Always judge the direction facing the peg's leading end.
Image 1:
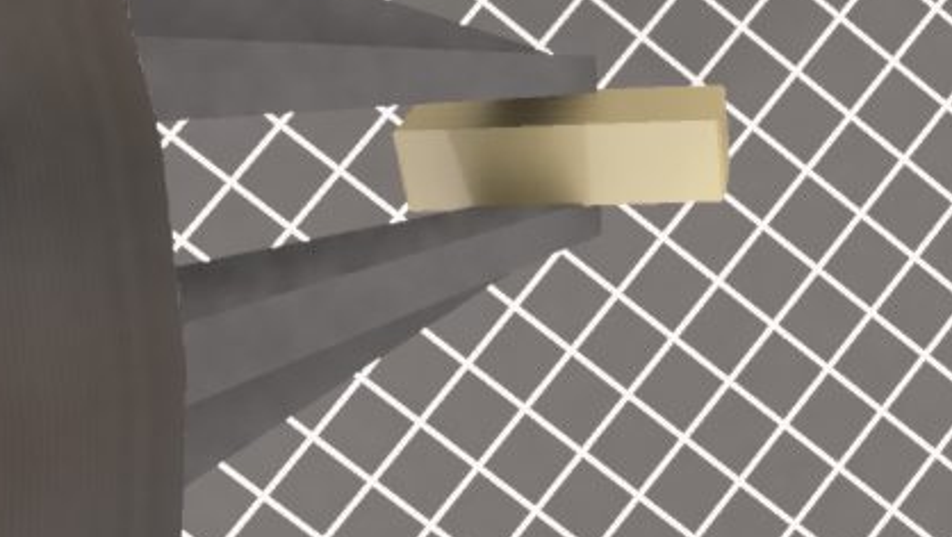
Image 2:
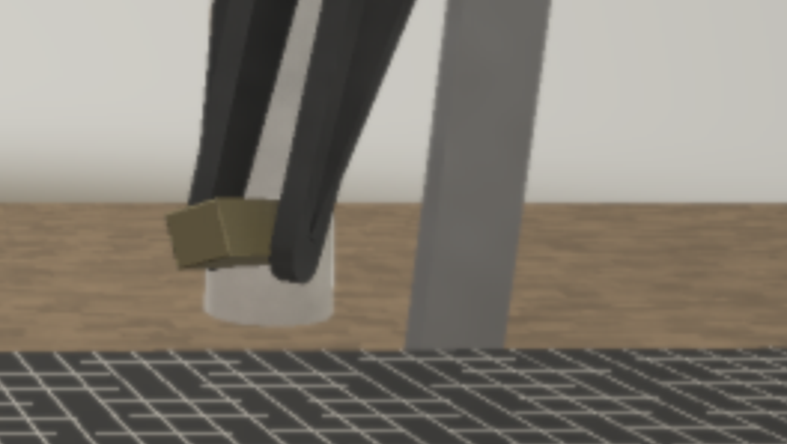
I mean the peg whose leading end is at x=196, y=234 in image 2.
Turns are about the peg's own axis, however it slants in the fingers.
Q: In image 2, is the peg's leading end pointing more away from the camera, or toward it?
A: Toward

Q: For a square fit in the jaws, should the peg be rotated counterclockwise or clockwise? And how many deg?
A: Clockwise, 22 degrees

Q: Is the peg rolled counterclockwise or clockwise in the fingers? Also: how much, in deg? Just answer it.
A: Counterclockwise, 22 degrees
